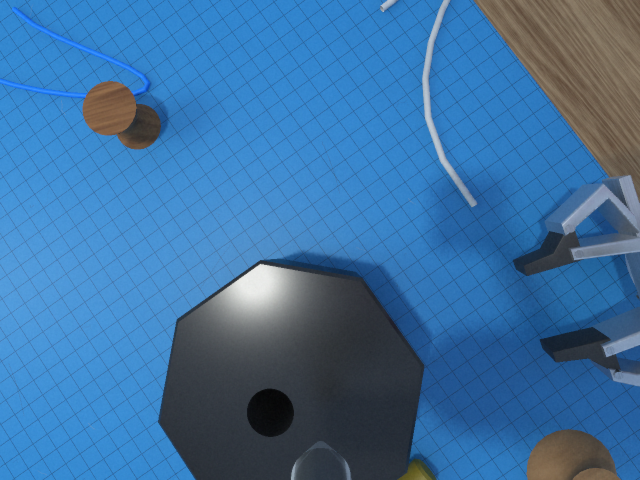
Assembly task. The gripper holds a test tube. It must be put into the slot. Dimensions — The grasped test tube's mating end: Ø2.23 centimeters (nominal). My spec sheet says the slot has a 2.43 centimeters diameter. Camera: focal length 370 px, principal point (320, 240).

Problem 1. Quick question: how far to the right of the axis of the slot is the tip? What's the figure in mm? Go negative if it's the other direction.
26.7
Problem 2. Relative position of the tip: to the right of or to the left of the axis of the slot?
Right
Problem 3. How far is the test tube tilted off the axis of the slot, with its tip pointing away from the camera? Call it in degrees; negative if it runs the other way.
-1
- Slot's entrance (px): (270, 412)
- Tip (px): (320, 447)
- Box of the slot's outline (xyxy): [246, 388, 293, 436]
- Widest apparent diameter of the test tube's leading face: 13 px
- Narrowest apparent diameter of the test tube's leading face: 13 px
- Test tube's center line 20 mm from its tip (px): (321, 477)
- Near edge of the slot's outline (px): (276, 389)
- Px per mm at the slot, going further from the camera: 2.0
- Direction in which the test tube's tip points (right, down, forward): [0.00, 0.00, 1.00]
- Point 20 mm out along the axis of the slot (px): (262, 431)
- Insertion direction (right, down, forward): [0.05, 0.04, 1.00]
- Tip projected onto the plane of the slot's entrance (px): (323, 417)
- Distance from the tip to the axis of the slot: 27.2 mm
